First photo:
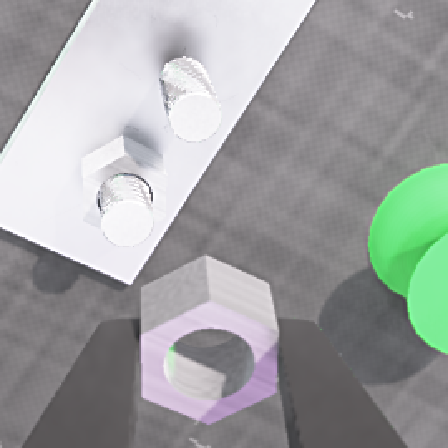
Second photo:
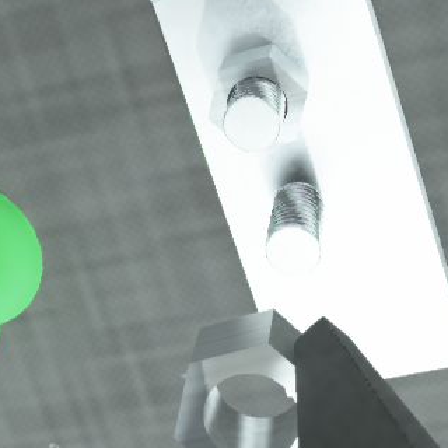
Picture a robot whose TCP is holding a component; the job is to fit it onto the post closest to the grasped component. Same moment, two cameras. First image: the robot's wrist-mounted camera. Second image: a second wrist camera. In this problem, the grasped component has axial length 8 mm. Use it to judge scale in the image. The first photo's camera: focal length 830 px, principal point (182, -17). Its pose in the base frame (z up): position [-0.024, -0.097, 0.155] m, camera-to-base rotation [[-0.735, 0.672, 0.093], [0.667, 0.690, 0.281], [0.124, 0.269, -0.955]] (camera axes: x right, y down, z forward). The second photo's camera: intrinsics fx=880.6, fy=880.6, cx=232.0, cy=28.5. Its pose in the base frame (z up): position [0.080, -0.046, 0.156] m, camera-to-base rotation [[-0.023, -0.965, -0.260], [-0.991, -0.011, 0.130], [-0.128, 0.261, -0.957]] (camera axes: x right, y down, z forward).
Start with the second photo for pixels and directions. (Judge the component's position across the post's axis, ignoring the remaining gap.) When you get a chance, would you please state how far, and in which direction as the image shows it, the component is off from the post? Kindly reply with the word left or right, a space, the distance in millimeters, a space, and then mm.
left 2 mm
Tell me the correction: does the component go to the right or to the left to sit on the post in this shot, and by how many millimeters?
To the right, 2 millimeters
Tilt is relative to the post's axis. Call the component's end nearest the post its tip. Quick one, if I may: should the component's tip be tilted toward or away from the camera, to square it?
Toward
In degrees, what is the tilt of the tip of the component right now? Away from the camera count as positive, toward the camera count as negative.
+6°
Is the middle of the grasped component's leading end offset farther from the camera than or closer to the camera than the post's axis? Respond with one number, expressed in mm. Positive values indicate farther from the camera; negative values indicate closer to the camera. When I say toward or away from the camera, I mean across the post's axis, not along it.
-8
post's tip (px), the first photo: (195, 118)
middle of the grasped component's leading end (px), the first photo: (204, 313)
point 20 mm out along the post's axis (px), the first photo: (214, 173)
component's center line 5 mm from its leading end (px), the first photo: (207, 342)
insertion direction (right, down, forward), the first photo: [-0.12, -0.27, 0.96]
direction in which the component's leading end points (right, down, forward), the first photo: [-0.04, -0.33, 0.94]
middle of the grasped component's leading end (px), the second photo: (258, 376)
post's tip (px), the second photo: (293, 252)
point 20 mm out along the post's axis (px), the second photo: (284, 319)
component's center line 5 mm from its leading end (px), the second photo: (254, 400)
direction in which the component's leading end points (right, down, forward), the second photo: [0.12, -0.16, 0.98]
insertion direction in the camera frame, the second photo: [0.13, -0.26, 0.96]
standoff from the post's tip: 44 mm
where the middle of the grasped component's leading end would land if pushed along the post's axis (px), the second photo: (284, 208)
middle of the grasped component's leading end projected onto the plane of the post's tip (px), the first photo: (167, 152)
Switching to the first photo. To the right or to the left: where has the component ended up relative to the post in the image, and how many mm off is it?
To the left, 6 mm
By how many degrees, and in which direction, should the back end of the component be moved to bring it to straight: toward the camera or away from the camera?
2°, toward the camera
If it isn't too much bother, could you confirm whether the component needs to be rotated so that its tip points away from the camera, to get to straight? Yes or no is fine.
Yes
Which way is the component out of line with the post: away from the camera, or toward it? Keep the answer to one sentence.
It is out of line away from the camera.
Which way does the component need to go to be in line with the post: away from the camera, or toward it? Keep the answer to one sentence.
It needs to go toward the camera.
